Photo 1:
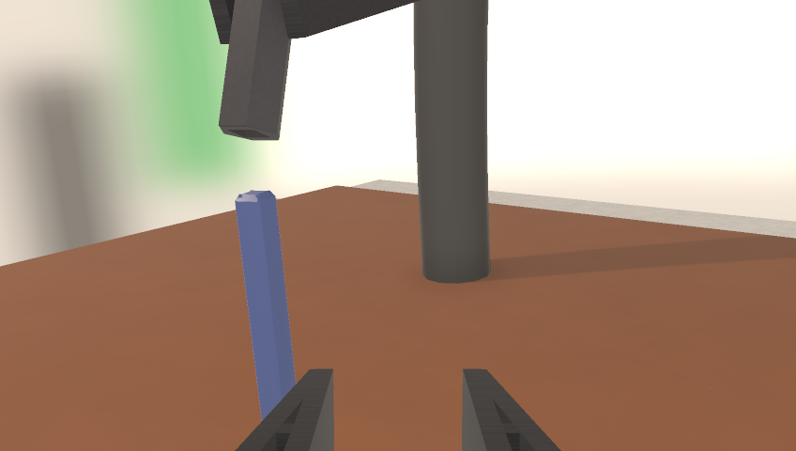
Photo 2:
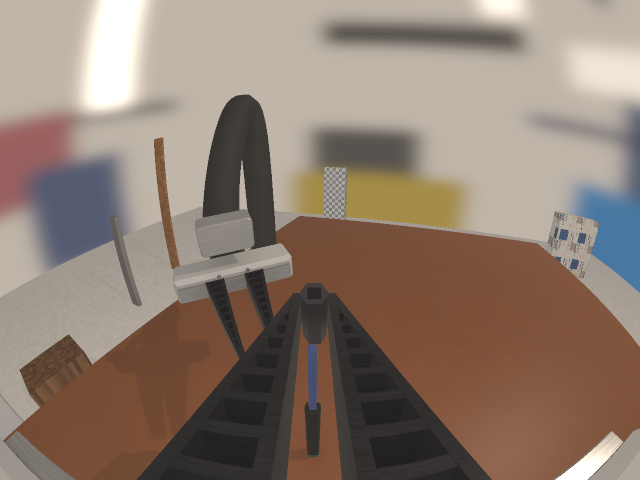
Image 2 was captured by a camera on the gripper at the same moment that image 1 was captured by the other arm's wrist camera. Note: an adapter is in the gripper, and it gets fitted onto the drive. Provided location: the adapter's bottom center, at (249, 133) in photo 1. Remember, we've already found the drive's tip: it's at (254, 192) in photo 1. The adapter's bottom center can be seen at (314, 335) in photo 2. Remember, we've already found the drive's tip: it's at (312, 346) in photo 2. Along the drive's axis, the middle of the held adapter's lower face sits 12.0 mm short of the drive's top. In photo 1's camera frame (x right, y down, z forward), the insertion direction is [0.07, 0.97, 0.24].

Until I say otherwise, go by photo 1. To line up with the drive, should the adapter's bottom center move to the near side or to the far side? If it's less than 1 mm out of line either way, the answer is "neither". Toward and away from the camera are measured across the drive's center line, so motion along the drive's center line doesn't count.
near side
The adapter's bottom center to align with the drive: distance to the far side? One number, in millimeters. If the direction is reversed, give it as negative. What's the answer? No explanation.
-3
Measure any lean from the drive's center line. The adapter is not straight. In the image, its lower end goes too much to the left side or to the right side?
left
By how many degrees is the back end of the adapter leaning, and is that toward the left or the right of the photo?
13°, toward the right.
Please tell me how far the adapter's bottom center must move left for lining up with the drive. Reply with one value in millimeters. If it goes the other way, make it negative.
0
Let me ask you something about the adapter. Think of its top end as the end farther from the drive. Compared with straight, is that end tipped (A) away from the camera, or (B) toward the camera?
A
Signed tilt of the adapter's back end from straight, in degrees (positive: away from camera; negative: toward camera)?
+17°
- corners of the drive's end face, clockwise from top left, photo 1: (237, 194), (251, 189), (271, 190), (257, 195)
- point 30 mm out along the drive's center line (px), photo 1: (237, 45)
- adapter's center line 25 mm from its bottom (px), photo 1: (263, 19)
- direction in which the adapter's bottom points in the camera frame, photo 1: [-0.10, 0.99, -0.10]
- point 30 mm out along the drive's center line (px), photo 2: (312, 309)
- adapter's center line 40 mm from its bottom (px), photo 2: (314, 297)
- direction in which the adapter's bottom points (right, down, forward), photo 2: [0.01, 0.74, 0.68]
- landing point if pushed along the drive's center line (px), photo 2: (314, 349)
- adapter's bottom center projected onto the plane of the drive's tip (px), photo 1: (255, 189)
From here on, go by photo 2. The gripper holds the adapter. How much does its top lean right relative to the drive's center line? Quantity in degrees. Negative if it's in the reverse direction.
-1
